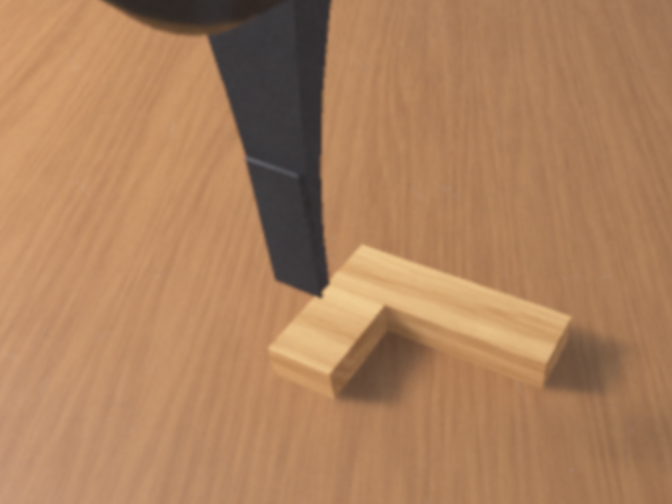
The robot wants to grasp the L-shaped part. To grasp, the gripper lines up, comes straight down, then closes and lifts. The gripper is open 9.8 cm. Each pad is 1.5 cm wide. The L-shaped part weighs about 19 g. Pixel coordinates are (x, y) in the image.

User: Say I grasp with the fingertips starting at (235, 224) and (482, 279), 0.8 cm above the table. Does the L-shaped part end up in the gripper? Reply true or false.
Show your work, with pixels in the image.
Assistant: Way in: clear.
The fingers overlap it by 0.5 cm from their tips.
They only catch its edge, so the first finger pushes it aside.
Answer: false
